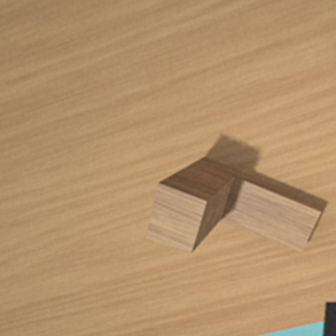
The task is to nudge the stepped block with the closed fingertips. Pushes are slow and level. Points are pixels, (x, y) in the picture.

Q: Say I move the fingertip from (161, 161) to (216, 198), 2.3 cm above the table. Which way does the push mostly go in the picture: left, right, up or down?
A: right

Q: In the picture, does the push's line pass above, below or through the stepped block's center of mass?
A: Through it

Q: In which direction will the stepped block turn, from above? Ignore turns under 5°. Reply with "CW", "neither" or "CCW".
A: neither
